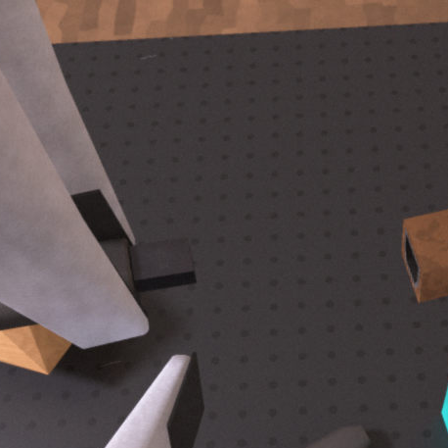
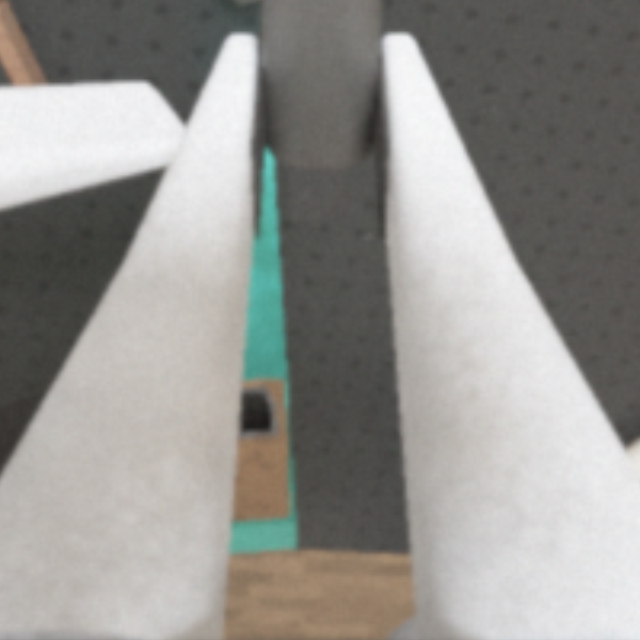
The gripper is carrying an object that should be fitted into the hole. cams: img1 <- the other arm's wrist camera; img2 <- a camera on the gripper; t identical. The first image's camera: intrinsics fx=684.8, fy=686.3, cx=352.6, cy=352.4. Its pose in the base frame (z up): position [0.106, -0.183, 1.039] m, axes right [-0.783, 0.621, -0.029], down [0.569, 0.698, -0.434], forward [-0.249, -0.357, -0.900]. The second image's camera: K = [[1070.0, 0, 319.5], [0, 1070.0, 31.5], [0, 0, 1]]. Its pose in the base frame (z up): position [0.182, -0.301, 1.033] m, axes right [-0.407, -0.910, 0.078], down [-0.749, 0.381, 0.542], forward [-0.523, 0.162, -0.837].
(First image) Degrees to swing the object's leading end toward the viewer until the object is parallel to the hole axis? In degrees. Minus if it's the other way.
6
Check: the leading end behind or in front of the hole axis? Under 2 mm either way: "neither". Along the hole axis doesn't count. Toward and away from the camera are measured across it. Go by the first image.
Behind
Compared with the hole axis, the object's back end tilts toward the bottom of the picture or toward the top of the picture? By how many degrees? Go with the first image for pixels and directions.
Up, 4°
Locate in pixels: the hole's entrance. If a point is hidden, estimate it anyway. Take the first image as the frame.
[411, 261]
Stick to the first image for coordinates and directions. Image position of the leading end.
[193, 263]
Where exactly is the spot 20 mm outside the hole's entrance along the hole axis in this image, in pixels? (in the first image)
[316, 283]
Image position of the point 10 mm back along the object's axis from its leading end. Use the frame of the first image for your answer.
[143, 270]
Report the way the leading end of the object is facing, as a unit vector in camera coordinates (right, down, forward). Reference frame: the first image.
[0.97, -0.18, 0.19]
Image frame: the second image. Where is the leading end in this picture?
[318, 202]
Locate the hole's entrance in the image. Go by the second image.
[244, 412]
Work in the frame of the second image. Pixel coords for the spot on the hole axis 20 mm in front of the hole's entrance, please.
[239, 326]
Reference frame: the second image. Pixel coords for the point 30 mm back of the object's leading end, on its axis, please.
[320, 37]
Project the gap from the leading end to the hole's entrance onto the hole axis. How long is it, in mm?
44 mm
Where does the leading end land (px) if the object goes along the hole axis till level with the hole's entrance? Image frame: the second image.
[319, 404]
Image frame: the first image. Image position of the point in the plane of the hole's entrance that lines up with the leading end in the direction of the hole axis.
[395, 217]
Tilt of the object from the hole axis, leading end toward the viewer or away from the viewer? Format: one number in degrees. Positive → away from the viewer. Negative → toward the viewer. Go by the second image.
7
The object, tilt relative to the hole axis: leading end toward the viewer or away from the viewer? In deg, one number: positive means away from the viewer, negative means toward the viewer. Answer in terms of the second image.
7
